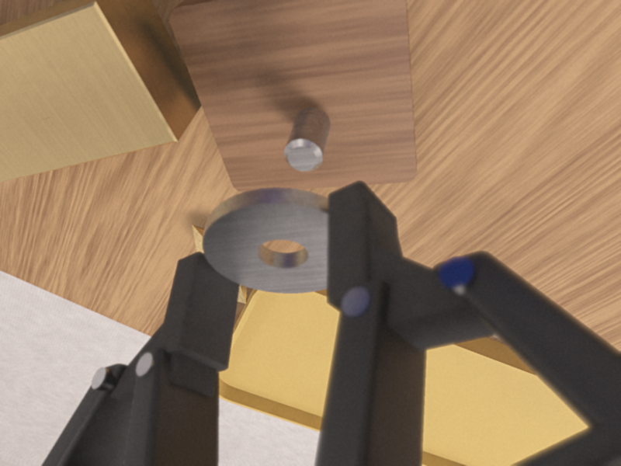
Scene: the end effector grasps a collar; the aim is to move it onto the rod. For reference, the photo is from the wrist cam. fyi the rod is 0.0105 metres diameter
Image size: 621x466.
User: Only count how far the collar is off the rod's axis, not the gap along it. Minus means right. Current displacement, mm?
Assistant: -1 mm

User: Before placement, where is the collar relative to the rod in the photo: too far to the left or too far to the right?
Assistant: It's too far to the right.

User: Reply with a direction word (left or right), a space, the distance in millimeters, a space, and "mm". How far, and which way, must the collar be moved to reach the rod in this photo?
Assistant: left 1 mm

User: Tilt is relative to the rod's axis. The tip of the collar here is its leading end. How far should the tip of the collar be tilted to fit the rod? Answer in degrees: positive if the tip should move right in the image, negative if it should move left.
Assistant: +9°

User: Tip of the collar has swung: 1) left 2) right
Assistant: 1

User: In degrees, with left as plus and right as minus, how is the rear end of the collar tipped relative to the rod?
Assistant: -9°

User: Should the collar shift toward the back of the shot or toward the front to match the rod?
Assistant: Toward the back

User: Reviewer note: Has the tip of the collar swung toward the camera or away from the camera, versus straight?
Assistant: The tip has swung 8° toward the camera.

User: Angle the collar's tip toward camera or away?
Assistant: away

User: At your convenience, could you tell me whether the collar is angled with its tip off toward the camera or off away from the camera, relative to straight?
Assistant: Toward
